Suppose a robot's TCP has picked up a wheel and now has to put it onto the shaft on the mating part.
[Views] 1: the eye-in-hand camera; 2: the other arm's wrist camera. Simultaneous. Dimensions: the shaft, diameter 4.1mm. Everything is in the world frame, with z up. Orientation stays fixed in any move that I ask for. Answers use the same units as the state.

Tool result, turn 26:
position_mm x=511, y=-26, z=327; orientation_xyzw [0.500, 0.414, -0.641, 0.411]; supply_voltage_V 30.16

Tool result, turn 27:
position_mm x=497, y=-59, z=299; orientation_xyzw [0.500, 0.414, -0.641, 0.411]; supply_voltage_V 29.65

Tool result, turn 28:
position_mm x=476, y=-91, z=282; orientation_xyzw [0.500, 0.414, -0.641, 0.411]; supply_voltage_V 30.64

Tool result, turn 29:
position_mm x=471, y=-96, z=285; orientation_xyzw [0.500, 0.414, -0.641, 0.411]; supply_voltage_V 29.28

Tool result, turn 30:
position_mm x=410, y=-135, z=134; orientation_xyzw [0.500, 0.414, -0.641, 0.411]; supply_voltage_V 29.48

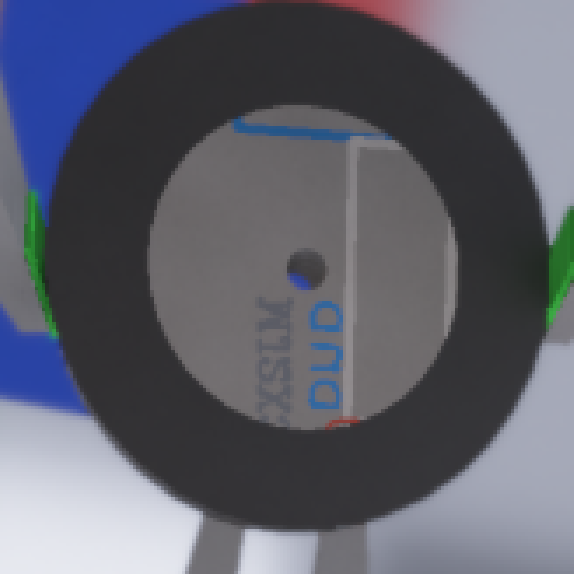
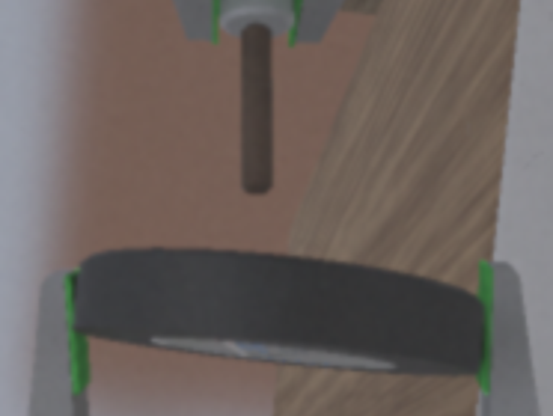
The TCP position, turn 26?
x=511, y=-26, z=327
